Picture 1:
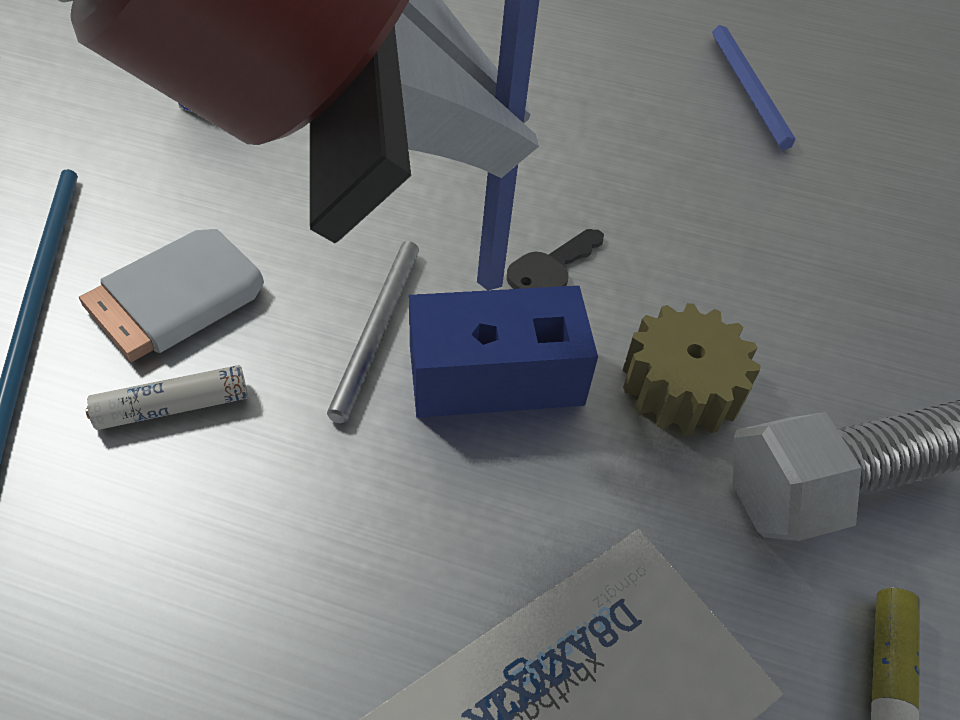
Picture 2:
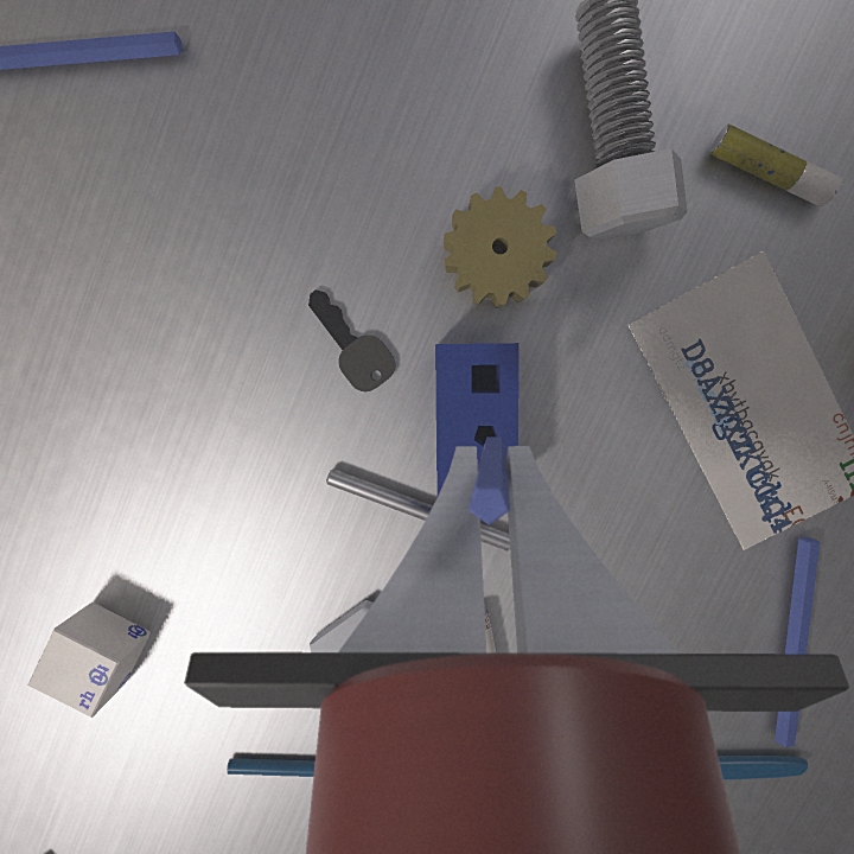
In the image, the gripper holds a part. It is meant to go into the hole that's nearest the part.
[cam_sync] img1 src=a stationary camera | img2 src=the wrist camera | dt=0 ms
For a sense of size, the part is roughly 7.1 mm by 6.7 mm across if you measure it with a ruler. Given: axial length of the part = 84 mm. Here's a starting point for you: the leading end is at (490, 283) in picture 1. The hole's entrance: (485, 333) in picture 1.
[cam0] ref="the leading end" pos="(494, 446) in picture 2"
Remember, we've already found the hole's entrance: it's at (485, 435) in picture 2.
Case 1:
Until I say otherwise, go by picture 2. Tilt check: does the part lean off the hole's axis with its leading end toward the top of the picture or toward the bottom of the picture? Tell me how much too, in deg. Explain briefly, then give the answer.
Leading end at (494, 446)
50 mm back along its center line: (491, 472)
If it were straight, that would be at (512, 480)
The difference has a component of 7.5 px toward the top of the picture
At about 4.38 px/mm, that's 7.5 / 4.38 = 1.7 mm
Its rear end leans asin(1.7 / 50) = 2° that way, so its leading end points toward the bottom of the picture
Final answer: down, 2°
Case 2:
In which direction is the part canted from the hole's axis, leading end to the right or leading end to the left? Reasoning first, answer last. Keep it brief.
Leading end at (494, 446)
50 mm back along its center line: (491, 472)
If it were straight, that would be at (512, 480)
The difference has a component of 20.4 px to the left
At about 4.47 px/mm, that's 20.4 / 4.47 = 4.6 mm
Its rear end leans asin(4.6 / 50) = 5° that way, so its leading end points to the right
Final answer: right
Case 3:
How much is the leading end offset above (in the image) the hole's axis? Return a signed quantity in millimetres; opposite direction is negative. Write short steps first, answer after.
Leading end at (494, 446), hole at (485, 435)
Gap along the axis ≈ 22.9 mm
Pushed straight in, it lands at (488, 436)
Its miss has a component of 0.9 px toward the bottom of the picture
Scale that way ≈ 2.87 px/mm
Offset = 0.9 / 2.87 = 0.3 mm
Final answer: -0.3
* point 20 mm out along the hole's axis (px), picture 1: (490, 287)
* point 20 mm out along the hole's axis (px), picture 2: (490, 444)
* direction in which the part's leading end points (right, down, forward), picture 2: [0.13, -0.09, 0.99]
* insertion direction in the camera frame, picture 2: [0.04, -0.12, 0.99]
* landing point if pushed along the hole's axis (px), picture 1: (485, 336)
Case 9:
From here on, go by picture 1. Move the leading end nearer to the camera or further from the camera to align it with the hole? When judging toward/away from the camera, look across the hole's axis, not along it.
further
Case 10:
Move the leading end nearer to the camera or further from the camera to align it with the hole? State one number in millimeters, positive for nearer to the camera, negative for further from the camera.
-1.1
